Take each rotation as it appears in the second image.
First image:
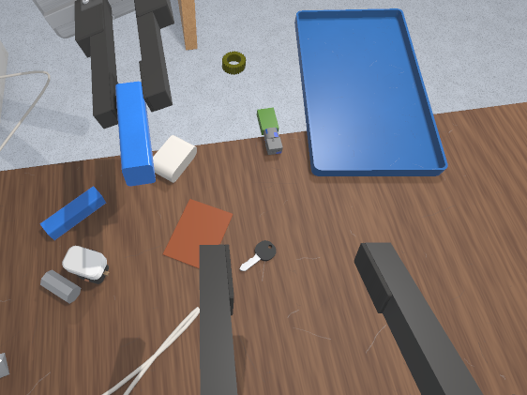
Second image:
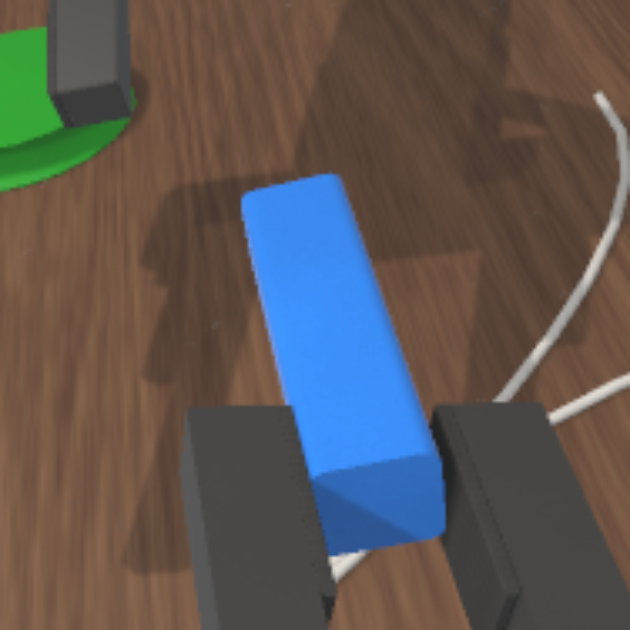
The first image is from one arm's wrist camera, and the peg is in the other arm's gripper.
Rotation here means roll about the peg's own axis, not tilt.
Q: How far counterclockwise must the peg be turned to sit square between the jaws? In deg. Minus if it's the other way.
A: -14.9
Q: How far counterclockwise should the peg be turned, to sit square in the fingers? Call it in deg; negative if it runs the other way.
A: -14.9
